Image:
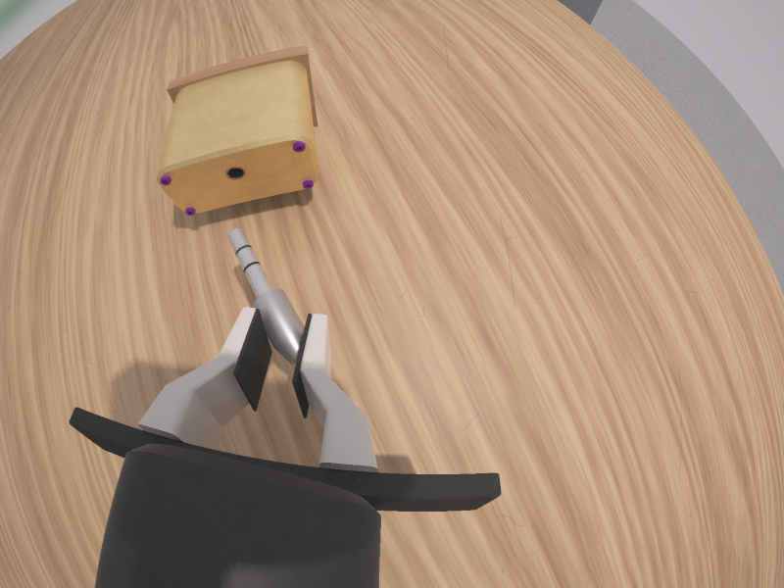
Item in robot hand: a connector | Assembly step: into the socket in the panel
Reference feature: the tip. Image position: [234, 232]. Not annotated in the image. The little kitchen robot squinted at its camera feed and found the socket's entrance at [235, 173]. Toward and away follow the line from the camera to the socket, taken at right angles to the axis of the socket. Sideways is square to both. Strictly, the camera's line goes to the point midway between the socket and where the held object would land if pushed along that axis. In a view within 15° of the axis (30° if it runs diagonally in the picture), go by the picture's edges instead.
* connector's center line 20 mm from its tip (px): [255, 275]
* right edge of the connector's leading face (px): [240, 230]
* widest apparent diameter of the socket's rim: 16 px
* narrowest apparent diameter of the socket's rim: 11 px
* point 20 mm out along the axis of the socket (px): [234, 214]
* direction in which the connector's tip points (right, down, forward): [-0.56, -0.80, 0.23]
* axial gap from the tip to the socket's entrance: 27.9 mm
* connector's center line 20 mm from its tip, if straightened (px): [236, 283]
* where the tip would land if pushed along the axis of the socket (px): [235, 173]
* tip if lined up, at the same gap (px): [234, 232]
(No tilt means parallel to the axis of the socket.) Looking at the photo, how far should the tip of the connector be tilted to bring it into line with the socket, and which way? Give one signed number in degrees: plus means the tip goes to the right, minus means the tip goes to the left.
20°
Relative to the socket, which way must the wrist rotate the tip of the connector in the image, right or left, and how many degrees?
Right, 20 degrees
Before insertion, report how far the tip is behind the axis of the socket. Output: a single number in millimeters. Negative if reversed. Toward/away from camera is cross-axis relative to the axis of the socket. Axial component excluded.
0.0
